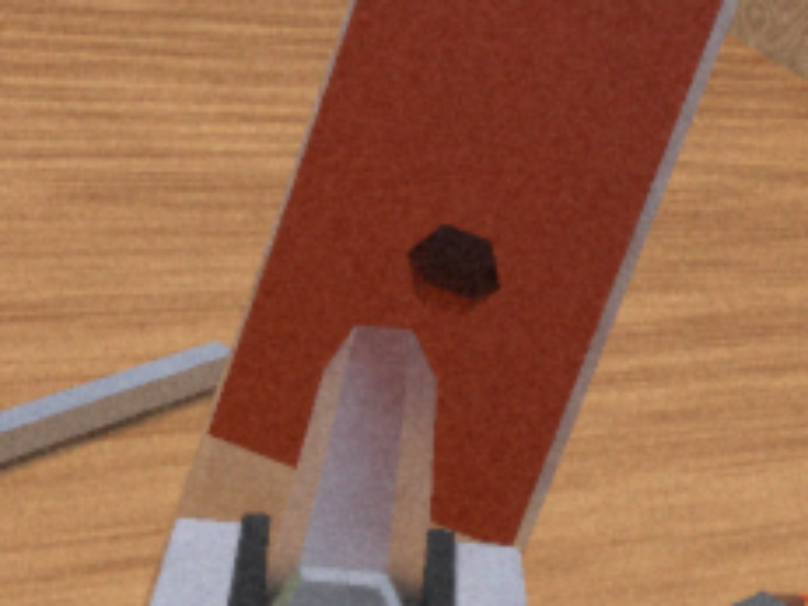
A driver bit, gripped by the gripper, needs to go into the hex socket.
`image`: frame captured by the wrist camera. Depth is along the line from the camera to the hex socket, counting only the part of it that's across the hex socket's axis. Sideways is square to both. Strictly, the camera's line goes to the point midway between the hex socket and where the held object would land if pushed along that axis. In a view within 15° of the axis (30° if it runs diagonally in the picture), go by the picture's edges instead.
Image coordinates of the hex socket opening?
(453, 270)

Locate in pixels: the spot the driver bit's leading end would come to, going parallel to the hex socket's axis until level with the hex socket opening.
(460, 209)

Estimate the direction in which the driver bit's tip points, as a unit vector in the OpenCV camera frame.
[0.04, -0.06, 1.00]

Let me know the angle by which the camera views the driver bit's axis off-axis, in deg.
11

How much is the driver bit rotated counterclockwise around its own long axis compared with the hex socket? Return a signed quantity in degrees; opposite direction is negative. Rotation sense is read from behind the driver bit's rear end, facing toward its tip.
15

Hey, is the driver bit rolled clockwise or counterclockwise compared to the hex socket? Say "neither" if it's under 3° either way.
counterclockwise

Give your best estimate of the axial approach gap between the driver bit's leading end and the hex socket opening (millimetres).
45.2

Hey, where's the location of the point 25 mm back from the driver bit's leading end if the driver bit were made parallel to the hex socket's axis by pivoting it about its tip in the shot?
(320, 498)

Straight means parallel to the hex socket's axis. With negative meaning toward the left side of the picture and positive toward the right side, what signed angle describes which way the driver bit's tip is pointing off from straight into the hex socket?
-3°

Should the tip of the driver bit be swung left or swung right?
It should be swung right.

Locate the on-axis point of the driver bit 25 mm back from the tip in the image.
(369, 439)

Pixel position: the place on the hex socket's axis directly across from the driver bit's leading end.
(372, 446)

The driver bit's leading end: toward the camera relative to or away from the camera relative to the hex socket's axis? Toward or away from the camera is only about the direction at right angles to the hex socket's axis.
toward

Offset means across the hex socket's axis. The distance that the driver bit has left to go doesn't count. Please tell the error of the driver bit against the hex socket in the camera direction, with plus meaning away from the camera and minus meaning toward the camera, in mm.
-6.0 mm

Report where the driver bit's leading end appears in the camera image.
(380, 374)

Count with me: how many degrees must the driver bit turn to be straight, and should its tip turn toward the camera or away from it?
13 degrees, toward the camera.

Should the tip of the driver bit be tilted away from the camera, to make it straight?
No

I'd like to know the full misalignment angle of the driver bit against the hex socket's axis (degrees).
13
